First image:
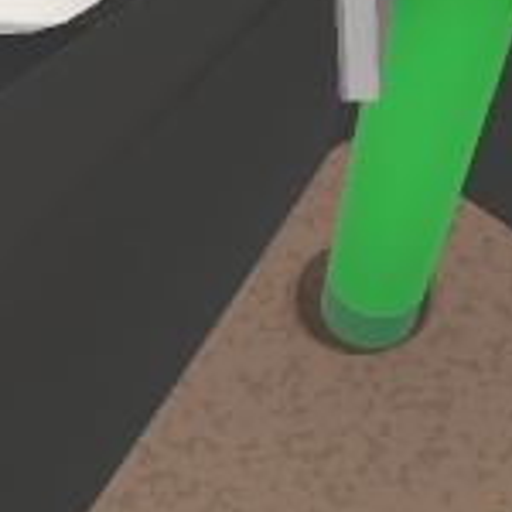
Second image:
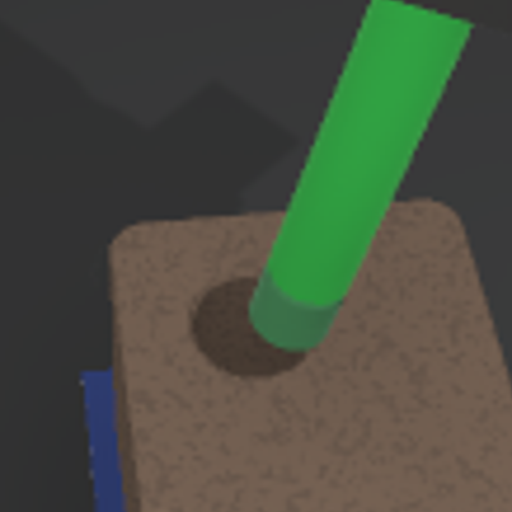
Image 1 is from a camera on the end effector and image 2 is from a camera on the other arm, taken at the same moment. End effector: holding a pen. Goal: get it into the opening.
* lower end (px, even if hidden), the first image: (368, 309)
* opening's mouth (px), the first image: (362, 290)
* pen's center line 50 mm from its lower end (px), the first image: (441, 40)
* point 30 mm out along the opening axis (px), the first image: (339, 126)
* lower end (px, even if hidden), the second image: (287, 322)
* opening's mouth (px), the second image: (253, 322)
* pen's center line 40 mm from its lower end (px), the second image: (391, 84)
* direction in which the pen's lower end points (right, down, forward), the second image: [-0.22, 0.69, 0.69]
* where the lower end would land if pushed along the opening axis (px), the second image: (284, 336)
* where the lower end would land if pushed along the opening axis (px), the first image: (370, 323)
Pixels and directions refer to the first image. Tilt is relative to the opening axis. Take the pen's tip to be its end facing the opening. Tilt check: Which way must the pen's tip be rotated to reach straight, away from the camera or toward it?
The tip must be rotated 6.9° toward the camera.
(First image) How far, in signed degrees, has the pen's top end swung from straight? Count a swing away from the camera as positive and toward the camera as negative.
-6.9°
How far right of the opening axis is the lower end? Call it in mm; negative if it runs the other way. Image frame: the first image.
+0.4
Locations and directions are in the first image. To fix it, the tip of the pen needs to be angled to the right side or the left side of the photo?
It needs to be angled to the right side.
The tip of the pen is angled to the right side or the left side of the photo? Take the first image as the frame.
It is angled to the left side.
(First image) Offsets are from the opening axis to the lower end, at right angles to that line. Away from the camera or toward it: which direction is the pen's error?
Toward the camera.
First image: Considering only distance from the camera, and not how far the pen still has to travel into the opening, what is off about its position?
It is too close to the camera
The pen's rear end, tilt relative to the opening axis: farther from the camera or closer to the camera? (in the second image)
farther
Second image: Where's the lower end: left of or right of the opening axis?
right
